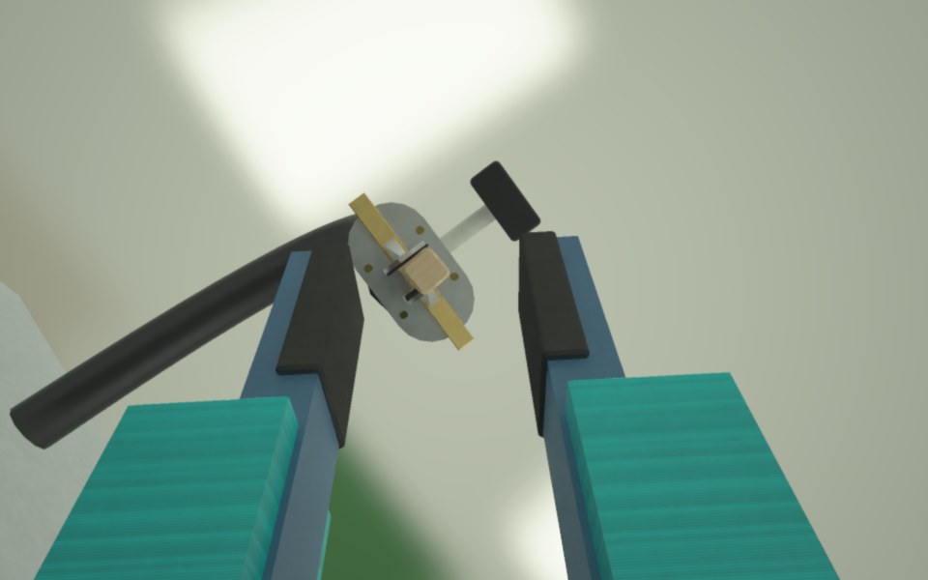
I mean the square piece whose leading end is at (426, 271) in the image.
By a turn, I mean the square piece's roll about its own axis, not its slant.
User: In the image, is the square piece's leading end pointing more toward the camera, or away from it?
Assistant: Toward
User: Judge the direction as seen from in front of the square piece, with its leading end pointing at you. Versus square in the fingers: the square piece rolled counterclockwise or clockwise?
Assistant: Counterclockwise
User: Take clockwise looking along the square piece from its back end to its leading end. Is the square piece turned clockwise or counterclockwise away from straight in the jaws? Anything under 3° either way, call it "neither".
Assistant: Clockwise
